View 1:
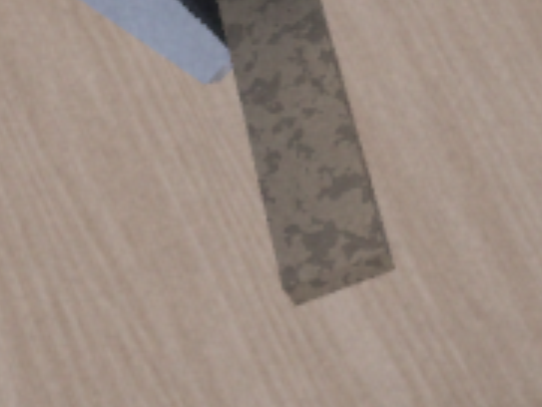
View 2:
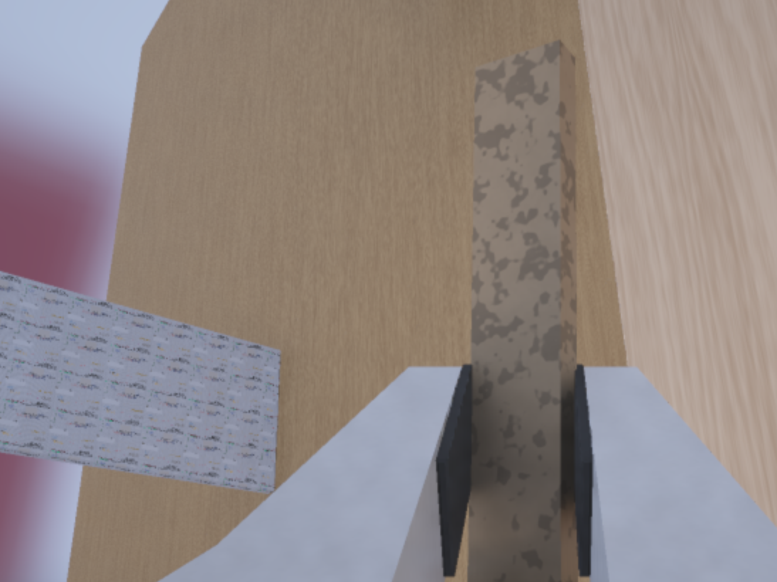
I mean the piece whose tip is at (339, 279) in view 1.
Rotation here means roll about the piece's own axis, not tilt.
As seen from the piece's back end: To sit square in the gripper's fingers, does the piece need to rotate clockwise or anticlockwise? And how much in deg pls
28° clockwise
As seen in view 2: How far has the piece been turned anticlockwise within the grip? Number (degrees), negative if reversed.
28
